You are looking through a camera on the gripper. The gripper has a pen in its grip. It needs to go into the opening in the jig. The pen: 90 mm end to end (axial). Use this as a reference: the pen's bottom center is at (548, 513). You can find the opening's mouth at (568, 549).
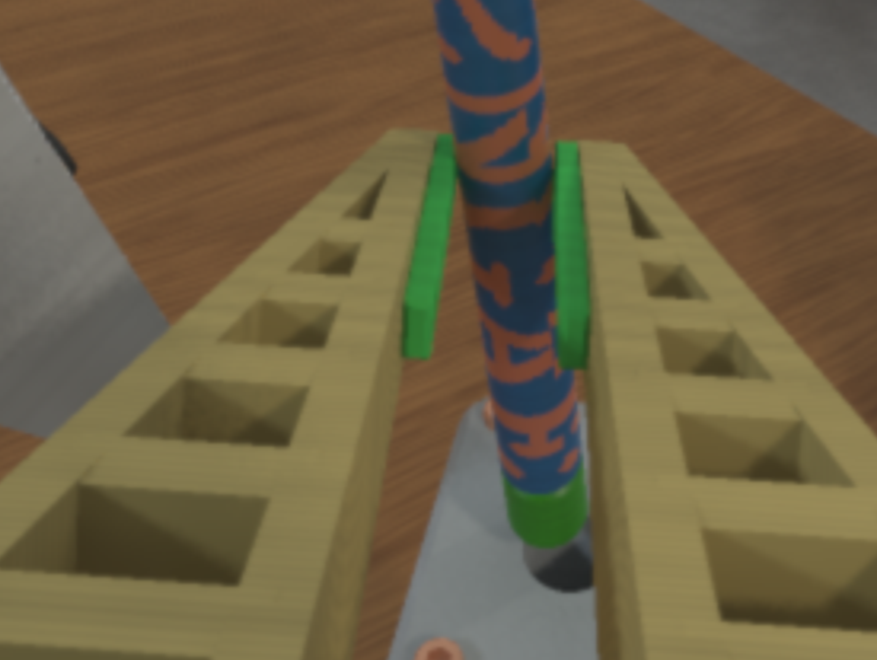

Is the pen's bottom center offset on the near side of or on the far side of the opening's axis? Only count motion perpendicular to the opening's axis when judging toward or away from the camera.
far side
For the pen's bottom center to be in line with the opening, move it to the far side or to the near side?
near side
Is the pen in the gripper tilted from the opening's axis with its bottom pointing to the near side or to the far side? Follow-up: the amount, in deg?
10 deg to the far side
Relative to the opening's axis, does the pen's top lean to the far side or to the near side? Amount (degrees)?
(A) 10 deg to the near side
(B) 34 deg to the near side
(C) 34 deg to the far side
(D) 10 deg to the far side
A
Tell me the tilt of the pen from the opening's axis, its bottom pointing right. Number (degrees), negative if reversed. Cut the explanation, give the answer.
5
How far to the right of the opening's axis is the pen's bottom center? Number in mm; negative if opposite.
-2
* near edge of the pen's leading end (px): (548, 545)
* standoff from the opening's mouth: 3 mm
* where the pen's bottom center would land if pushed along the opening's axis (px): (548, 540)
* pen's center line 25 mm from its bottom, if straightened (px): (548, 304)
